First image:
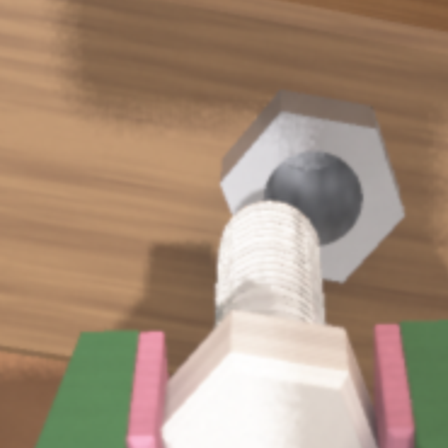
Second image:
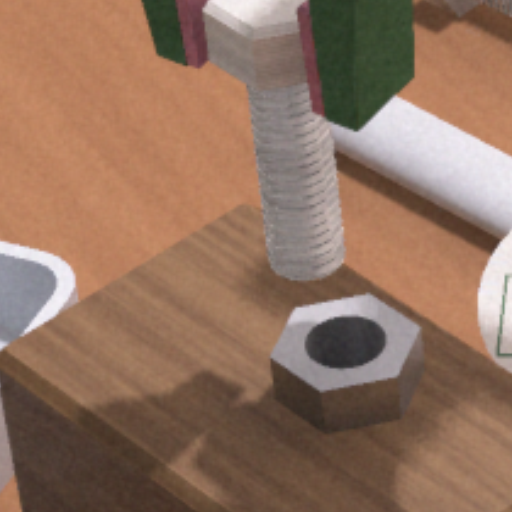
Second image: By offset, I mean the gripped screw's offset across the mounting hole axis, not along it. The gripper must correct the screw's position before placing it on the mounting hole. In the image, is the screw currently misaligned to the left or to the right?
To the left
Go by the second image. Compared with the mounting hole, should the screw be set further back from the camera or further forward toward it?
Further forward
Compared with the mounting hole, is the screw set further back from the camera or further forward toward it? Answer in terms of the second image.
Further back
